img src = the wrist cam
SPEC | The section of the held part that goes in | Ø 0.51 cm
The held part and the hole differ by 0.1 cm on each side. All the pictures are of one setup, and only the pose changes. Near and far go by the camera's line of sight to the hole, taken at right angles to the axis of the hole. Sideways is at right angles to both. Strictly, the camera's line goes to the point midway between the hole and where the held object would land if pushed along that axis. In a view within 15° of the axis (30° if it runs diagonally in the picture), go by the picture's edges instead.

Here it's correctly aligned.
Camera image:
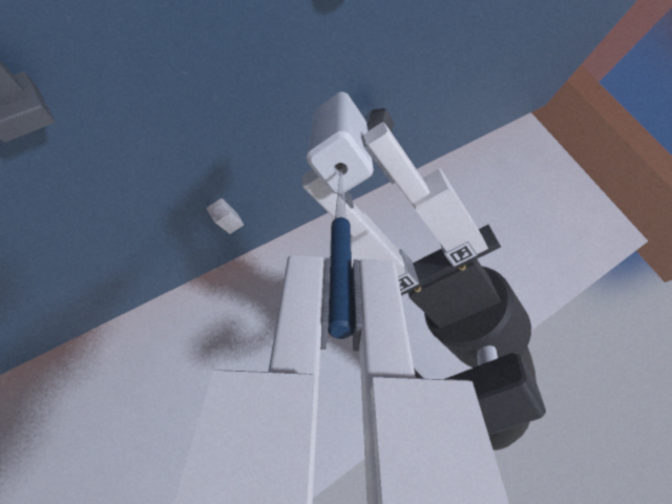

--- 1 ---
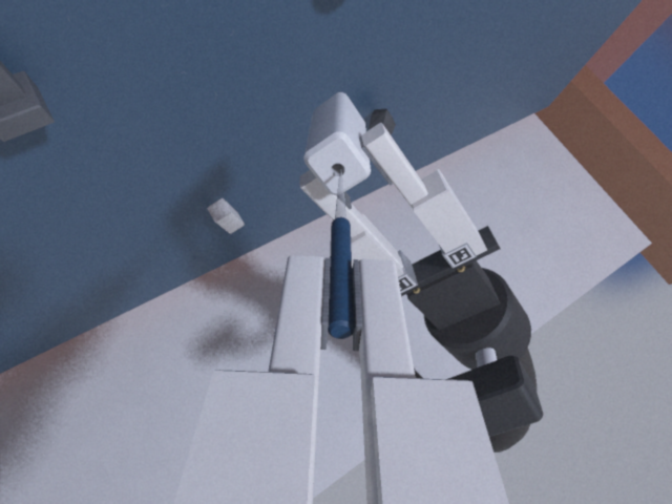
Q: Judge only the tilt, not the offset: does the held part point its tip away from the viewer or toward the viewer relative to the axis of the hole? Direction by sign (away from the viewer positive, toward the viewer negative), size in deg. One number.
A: 0.0
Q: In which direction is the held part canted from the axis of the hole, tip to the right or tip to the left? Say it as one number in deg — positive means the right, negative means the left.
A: -0.5

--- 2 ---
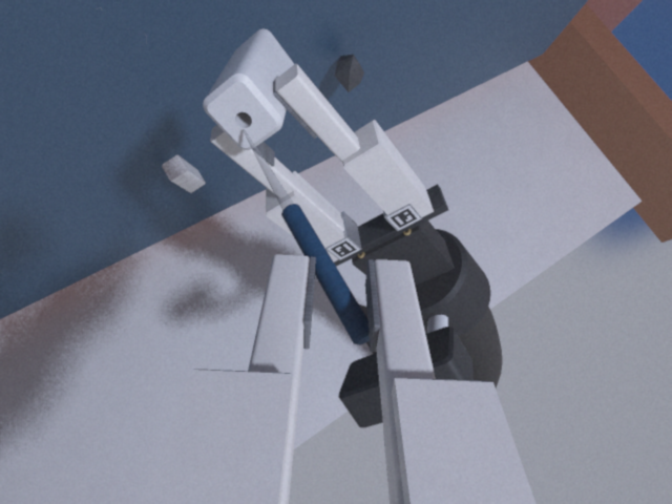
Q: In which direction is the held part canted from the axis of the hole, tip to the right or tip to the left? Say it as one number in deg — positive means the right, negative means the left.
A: -31.7

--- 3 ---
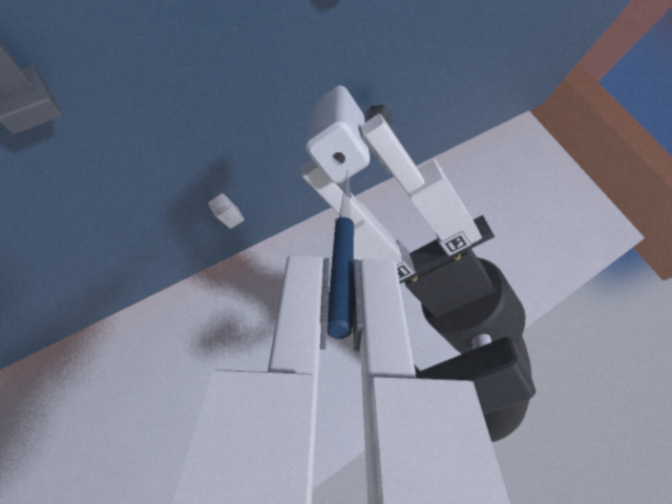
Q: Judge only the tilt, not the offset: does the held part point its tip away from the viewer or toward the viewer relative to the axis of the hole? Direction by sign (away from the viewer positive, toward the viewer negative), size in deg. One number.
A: 0.0
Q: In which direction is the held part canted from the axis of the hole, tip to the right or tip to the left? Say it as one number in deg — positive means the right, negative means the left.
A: 2.1

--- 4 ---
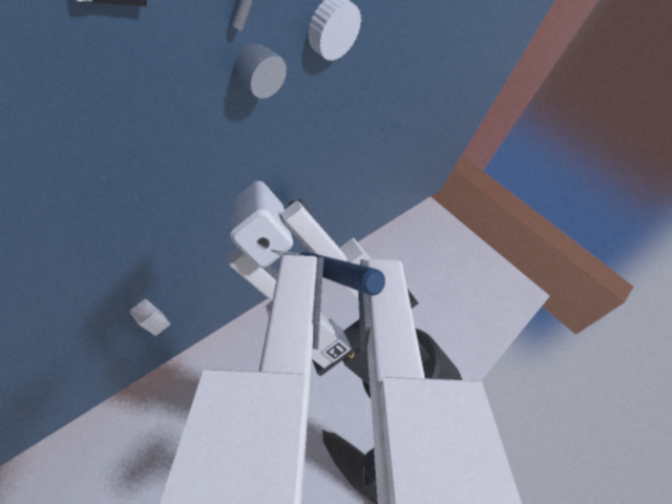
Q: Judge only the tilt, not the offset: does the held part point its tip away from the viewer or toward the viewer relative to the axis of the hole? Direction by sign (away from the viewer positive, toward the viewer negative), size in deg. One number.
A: 15.9
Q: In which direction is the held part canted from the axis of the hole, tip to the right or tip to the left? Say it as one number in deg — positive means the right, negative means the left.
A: -14.3

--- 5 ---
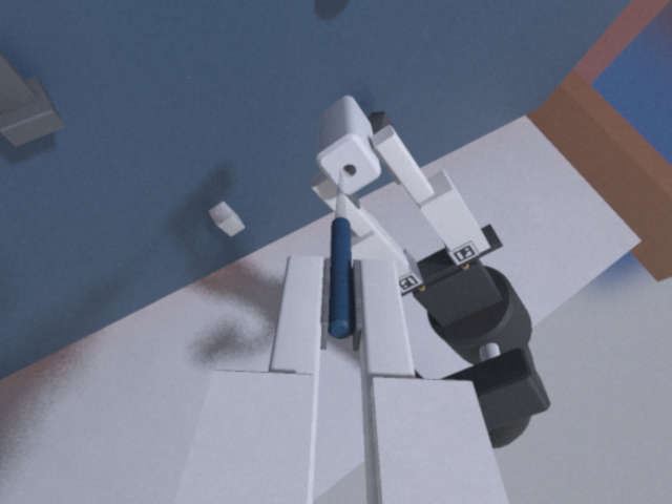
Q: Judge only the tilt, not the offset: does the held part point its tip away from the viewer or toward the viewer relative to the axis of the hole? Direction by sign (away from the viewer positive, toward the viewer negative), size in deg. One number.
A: -0.4
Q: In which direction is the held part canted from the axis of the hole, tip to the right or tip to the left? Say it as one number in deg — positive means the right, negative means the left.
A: 0.9

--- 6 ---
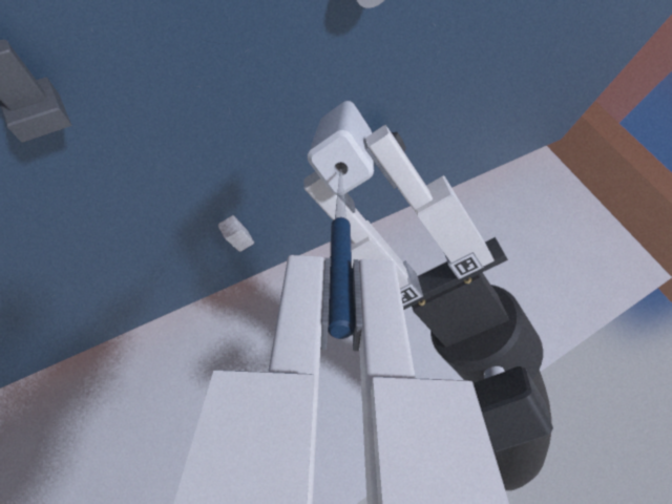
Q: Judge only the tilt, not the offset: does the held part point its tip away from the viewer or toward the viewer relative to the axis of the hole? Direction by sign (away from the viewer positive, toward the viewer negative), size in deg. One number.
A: -4.4
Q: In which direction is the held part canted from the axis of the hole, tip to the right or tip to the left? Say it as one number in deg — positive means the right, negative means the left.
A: -3.5

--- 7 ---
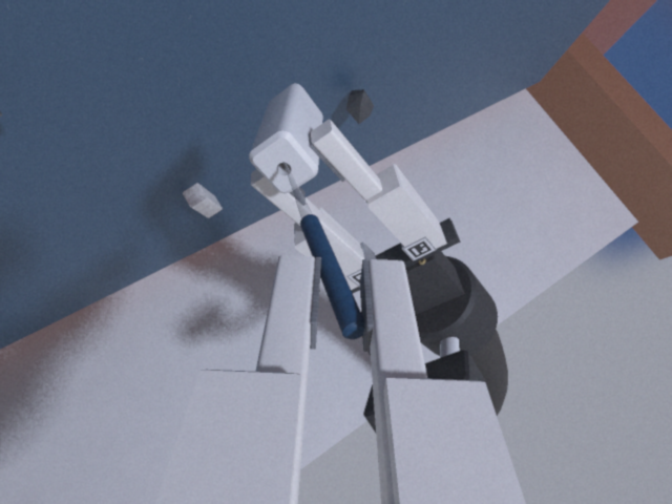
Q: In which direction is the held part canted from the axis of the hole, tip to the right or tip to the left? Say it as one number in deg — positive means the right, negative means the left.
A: -16.8
